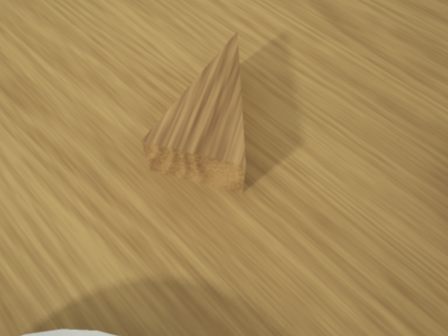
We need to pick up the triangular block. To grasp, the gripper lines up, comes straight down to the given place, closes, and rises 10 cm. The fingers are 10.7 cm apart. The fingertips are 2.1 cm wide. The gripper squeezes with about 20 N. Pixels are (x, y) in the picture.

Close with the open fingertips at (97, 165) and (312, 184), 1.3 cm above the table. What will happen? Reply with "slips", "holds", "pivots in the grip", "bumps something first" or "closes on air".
holds
